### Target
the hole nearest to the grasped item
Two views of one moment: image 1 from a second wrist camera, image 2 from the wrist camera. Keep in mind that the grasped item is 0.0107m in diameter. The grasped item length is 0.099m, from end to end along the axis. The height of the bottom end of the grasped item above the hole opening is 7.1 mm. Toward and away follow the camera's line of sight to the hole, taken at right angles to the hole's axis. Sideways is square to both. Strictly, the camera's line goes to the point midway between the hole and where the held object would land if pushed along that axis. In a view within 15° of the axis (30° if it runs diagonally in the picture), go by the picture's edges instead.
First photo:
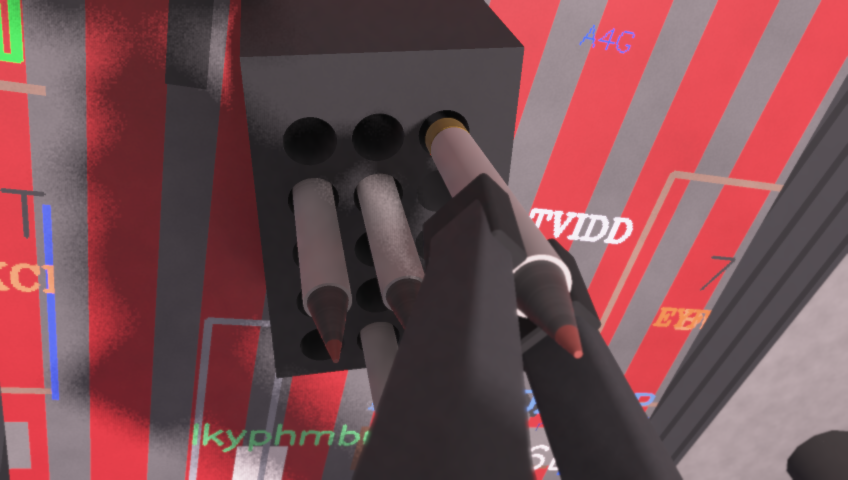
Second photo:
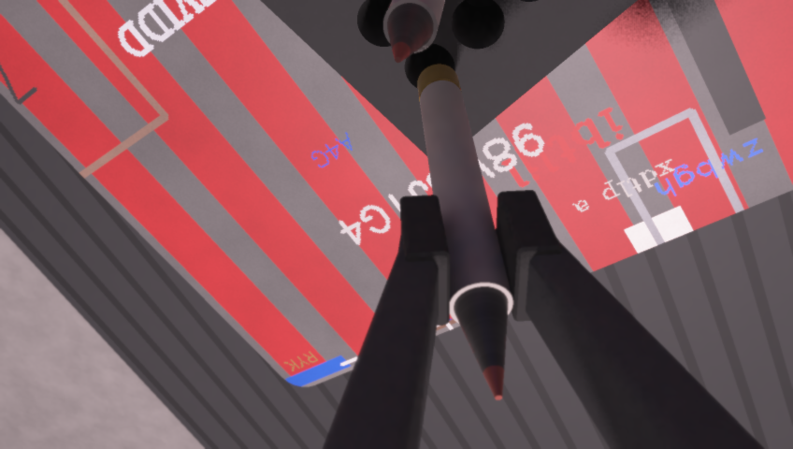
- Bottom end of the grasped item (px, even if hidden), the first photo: (445, 137)
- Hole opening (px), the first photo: (444, 133)
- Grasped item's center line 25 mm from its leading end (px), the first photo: (465, 169)
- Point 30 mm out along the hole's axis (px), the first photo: (472, 192)
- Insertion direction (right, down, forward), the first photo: [-0.20, -0.57, 0.80]
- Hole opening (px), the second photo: (429, 68)
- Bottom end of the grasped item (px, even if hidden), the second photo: (437, 81)
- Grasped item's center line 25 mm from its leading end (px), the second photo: (447, 131)
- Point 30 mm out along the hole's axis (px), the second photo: (417, 115)
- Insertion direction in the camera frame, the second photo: [0.13, -0.55, 0.82]
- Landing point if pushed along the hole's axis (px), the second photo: (439, 71)
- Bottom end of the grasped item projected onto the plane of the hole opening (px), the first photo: (439, 125)
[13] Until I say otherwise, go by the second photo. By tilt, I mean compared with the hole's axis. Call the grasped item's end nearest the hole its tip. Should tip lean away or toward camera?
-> away
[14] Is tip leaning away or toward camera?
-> toward
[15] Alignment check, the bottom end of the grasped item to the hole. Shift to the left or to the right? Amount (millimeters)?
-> 2.9 mm left
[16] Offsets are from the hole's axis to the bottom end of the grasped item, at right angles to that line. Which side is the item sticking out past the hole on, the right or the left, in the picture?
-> right
